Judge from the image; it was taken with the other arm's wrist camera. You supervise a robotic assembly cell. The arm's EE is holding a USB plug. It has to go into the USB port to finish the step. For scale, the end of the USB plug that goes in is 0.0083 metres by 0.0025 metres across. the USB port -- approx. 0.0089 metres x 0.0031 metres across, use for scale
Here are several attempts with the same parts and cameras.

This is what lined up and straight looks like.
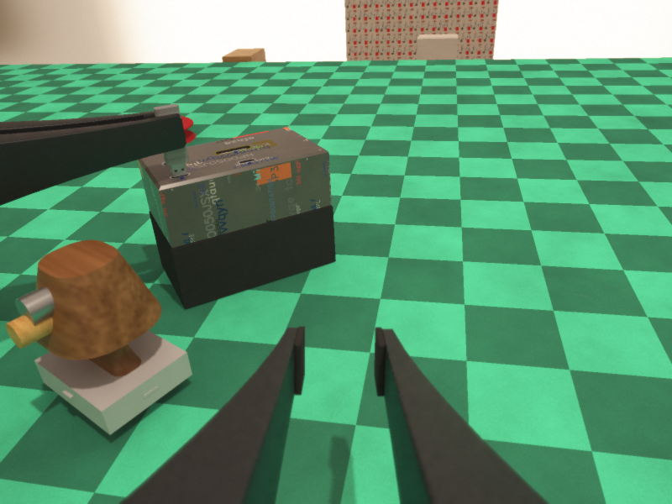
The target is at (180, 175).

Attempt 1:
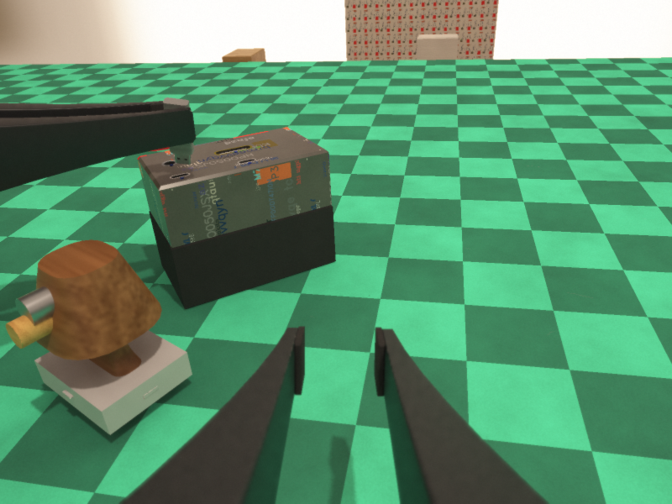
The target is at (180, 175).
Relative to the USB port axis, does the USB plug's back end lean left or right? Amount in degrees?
Right, 3 deg
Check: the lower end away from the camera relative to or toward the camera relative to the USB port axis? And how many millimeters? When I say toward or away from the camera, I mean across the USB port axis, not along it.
Away, 3.5 mm
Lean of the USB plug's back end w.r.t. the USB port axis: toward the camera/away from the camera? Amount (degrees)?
Toward, 18 deg
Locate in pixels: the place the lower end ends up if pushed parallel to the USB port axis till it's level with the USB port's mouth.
(185, 172)
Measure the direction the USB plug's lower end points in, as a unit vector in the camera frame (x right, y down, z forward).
[-0.10, 0.70, 0.71]

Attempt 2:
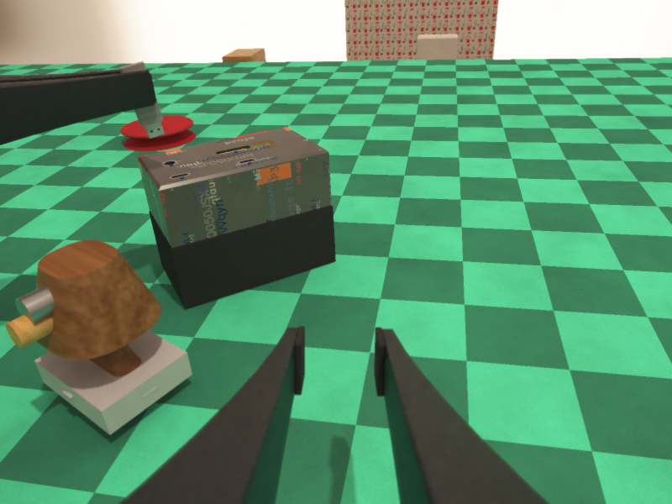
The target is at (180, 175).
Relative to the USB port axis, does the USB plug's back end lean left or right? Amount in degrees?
Left, 7 deg
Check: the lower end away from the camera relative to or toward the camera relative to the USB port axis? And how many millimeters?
Away, 9.1 mm
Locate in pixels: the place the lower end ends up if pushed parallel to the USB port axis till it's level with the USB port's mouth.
(164, 172)
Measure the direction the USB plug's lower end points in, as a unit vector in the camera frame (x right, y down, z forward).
[0.17, 0.84, 0.52]

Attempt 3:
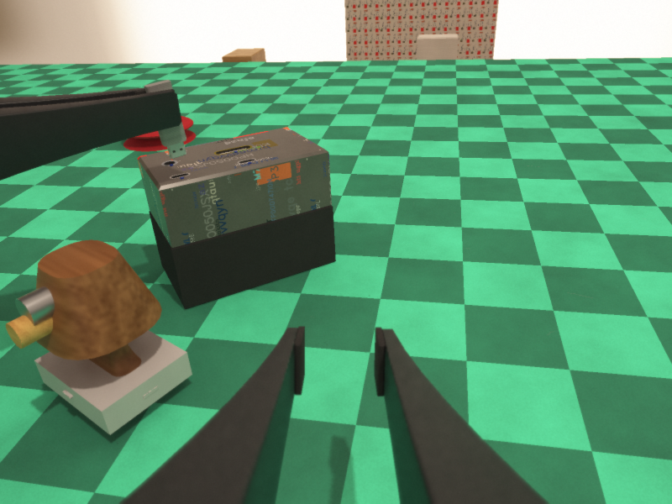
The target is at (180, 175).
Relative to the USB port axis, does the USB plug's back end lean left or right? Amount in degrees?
Left, 5 deg
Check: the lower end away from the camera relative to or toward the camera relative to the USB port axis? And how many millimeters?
Toward, 8.2 mm
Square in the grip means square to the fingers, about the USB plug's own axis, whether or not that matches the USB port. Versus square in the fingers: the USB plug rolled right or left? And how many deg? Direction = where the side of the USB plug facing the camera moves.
0 deg
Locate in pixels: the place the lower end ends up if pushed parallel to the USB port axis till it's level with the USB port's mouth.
(183, 181)
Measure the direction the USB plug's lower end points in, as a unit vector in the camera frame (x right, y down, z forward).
[0.12, 0.85, 0.51]

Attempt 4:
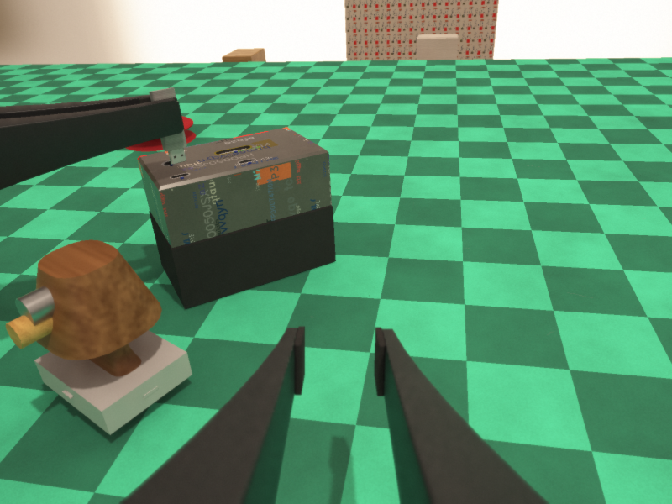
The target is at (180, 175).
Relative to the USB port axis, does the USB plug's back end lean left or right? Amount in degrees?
Left, 2 deg
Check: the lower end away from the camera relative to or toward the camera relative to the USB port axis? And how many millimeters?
Toward, 3.7 mm
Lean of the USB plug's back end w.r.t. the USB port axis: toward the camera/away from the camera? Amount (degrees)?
Away, 9 deg
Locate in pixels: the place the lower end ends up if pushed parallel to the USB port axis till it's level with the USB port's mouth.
(182, 178)
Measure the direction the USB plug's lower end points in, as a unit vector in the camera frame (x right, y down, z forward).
[0.12, 0.92, 0.38]

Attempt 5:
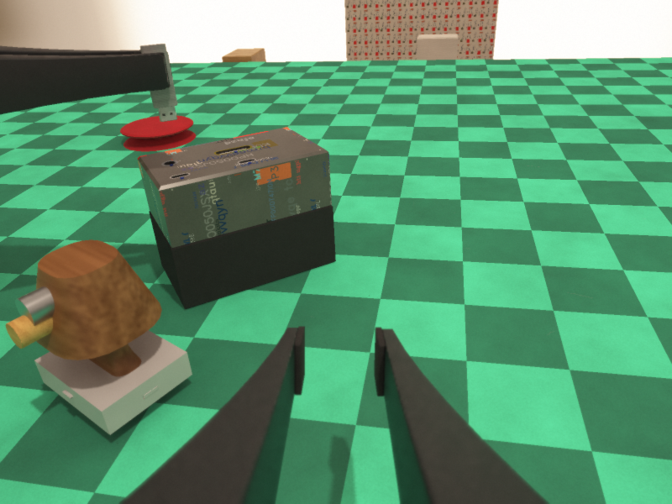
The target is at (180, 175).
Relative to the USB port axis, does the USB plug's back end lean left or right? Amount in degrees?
Left, 1 deg
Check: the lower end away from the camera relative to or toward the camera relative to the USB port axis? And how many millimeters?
Away, 4.7 mm
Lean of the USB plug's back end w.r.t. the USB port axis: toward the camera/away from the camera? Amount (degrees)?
Away, 3 deg
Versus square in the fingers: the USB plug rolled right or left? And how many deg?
Right, 11 deg
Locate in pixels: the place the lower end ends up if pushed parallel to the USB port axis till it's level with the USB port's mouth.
(179, 172)
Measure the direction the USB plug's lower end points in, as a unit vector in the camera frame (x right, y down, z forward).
[0.07, 0.89, 0.45]

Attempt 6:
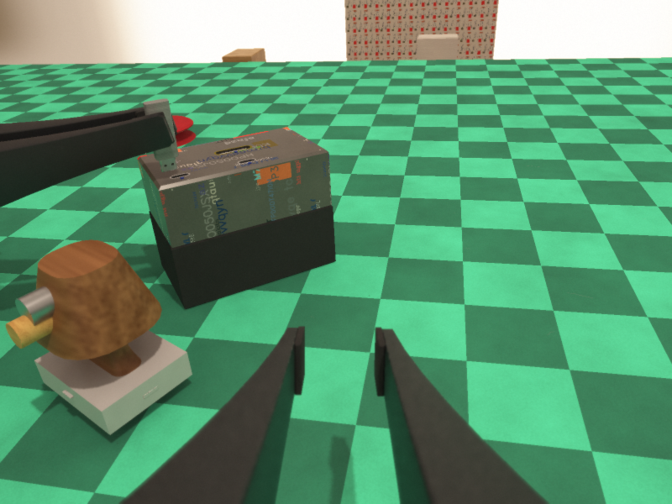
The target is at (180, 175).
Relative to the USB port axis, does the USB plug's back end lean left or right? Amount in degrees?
0 deg
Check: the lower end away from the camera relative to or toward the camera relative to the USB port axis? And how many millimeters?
Away, 2.6 mm
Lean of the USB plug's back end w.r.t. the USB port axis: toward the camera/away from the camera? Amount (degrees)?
Toward, 3 deg
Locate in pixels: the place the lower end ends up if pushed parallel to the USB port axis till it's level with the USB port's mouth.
(170, 175)
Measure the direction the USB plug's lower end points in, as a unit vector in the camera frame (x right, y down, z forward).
[0.02, 0.85, 0.53]

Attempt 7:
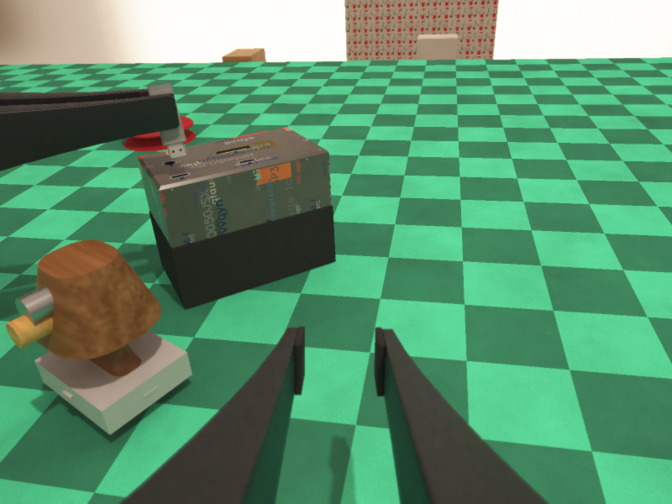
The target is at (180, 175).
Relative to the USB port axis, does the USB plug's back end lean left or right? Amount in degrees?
Left, 4 deg
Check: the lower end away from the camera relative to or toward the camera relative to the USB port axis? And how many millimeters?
Toward, 1.2 mm
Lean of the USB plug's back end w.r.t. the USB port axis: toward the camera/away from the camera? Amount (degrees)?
Away, 18 deg
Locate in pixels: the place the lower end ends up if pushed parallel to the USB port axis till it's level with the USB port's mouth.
(182, 176)
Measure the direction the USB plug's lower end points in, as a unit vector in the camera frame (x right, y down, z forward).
[0.21, 0.95, 0.23]
